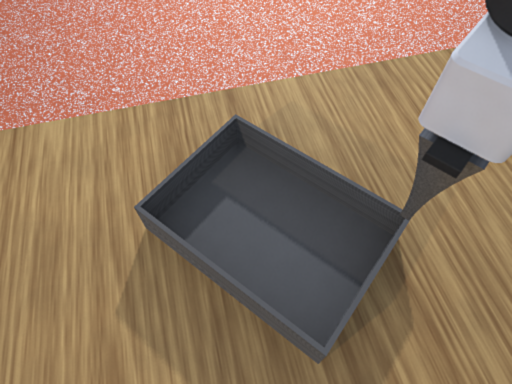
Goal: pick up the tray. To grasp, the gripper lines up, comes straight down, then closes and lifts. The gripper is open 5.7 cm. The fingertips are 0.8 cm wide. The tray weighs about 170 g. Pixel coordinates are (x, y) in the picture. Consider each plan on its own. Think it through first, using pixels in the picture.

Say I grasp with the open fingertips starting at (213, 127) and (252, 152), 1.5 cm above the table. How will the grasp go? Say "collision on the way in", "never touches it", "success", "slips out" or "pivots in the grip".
Way in: clear.
The fingers overlap it by 2.6 cm from their tips.
Width at the pads: 0.3 cm
Once gripped, the pads press on it head-on.
Weight: about 170 g
Center of mass: (271, 226), 11.4 cm horizontally from the middle of where it's gripped
The pads can hold that.
Answer: success

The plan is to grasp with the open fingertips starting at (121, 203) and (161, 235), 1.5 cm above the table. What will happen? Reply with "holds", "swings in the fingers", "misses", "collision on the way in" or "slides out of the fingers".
Way in: a finger hits the tray at (158, 226).
Answer: collision on the way in

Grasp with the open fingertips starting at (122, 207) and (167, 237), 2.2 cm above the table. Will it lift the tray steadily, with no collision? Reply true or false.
Way in: a finger hits the tray at (166, 232).
Answer: false
